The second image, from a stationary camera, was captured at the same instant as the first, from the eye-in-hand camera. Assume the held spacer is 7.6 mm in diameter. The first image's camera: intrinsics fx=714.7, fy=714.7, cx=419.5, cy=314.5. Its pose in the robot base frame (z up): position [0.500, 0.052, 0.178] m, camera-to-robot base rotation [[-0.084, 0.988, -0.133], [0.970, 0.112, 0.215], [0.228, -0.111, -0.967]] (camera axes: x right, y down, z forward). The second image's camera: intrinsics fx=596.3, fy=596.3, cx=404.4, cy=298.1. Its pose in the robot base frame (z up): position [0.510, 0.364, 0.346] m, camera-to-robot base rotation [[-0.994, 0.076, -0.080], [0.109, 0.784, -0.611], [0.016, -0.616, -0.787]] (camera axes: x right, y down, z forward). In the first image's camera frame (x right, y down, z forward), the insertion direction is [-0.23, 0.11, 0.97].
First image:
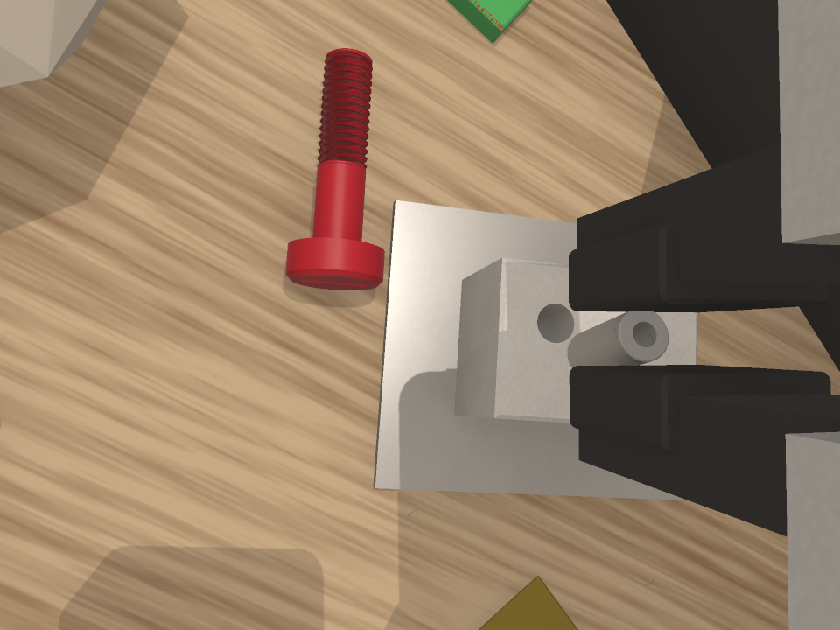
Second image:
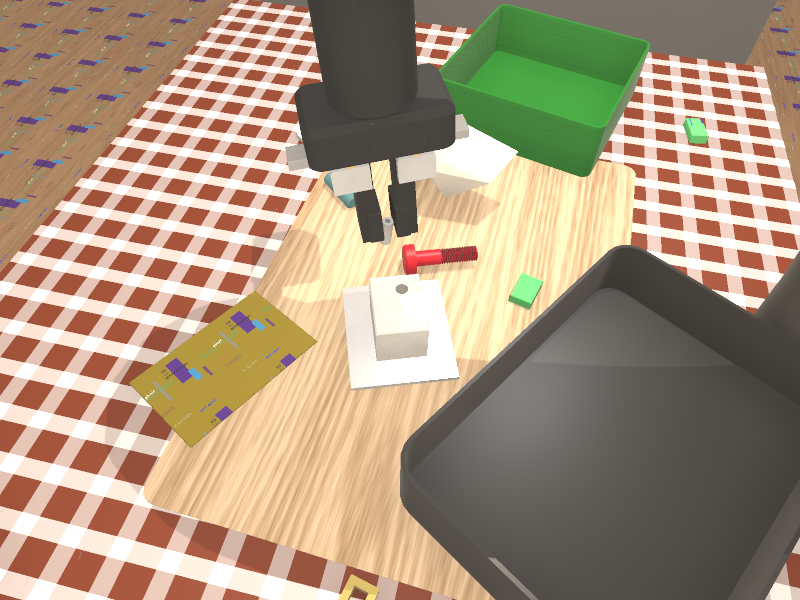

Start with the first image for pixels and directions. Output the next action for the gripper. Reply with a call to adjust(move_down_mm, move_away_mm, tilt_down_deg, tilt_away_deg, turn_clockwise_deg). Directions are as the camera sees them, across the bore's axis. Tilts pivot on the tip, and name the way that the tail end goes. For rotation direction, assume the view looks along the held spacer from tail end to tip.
adjust(-6.9, 12.4, 6, -1, 0)
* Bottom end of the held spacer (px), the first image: (589, 355)
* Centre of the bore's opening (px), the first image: (555, 323)
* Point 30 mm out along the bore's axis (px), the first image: (626, 306)
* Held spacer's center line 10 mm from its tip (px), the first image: (619, 343)
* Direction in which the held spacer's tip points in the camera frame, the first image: [-0.22, 0.22, 0.95]
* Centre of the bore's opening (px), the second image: (401, 288)
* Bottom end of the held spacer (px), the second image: (385, 240)
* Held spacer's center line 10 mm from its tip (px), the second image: (386, 229)
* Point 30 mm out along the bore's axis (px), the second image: (402, 259)
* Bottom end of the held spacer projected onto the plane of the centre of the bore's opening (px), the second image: (385, 278)
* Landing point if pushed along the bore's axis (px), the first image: (508, 365)
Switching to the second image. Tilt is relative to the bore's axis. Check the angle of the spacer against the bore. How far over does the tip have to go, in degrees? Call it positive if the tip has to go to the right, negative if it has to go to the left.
+6°
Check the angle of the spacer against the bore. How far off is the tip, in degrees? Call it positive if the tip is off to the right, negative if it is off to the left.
-6°
